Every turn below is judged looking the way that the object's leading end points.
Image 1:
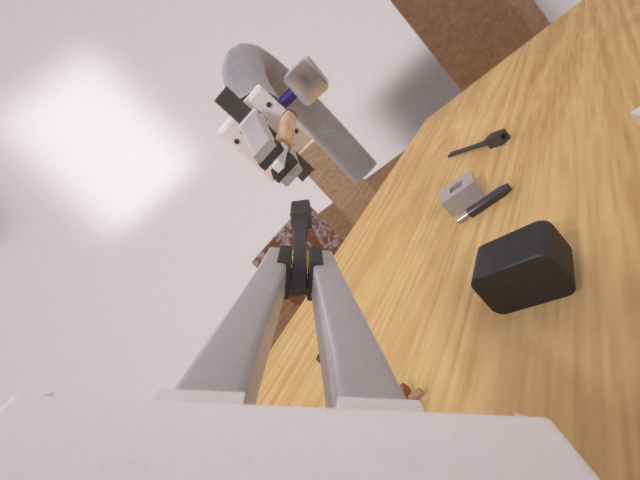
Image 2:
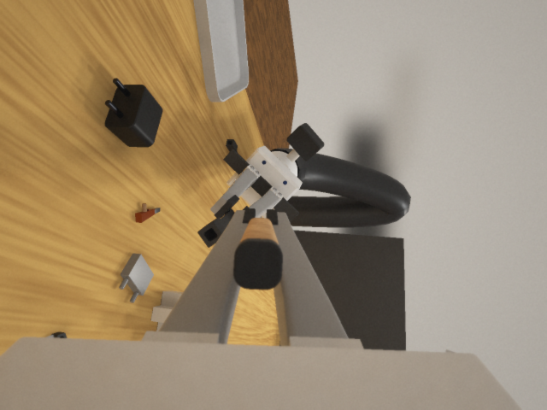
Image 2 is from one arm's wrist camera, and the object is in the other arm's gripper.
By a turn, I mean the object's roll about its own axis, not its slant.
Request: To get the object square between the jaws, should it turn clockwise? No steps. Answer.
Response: yes
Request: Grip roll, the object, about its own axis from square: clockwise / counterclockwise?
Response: counterclockwise
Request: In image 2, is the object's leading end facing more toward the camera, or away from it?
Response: toward
